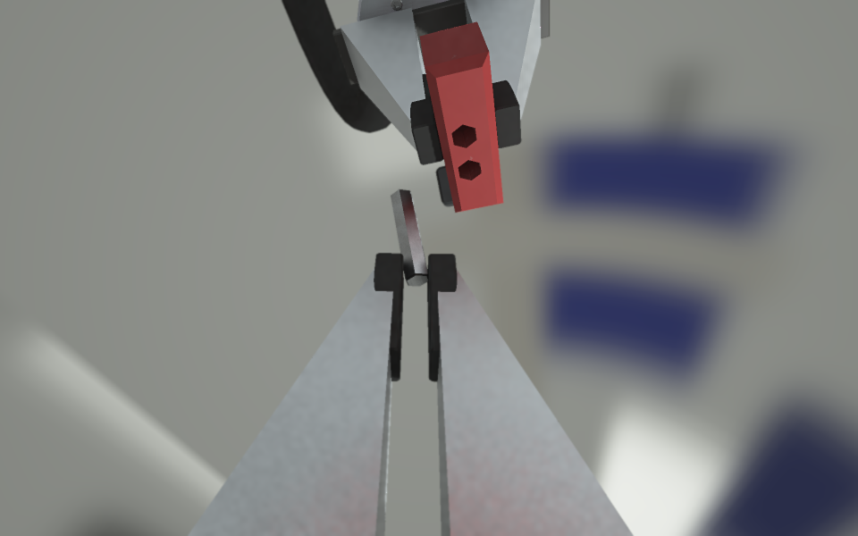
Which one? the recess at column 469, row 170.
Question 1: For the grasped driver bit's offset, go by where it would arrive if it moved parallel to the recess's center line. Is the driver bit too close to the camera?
No.
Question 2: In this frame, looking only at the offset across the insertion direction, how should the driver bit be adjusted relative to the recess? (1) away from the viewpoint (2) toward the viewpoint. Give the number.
2
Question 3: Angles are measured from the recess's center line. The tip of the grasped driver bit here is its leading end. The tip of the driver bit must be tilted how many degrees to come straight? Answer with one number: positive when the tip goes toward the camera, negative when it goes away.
-10°
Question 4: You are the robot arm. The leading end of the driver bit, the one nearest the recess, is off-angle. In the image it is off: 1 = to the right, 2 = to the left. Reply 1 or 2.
2
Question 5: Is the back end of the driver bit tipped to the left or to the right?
right
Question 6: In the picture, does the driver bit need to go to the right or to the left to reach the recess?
It needs to go to the right.
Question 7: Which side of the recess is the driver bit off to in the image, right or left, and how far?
Left, 23.2 mm
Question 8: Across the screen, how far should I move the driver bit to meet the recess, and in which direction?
23.2 mm to the right
